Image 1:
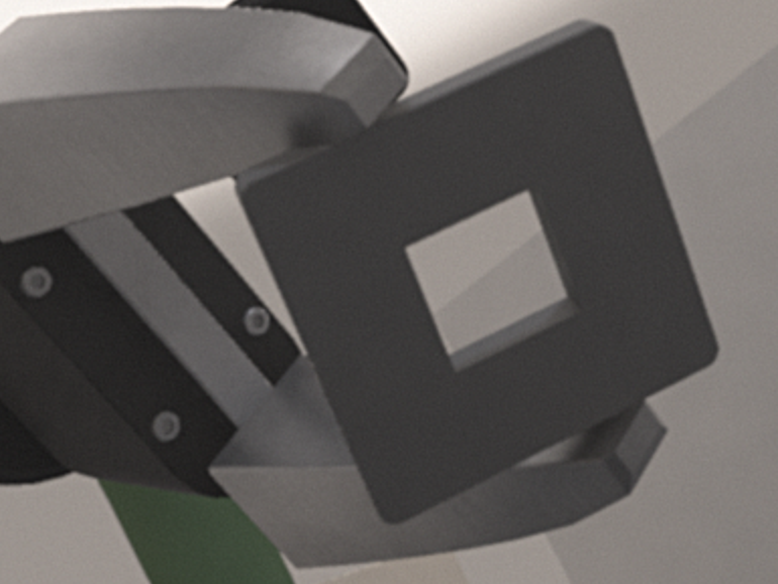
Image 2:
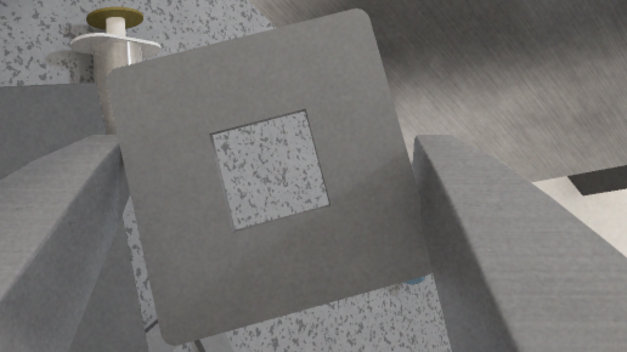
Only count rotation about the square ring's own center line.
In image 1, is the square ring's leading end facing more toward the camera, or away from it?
toward
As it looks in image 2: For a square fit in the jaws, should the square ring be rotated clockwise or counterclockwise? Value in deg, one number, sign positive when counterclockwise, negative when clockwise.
-15
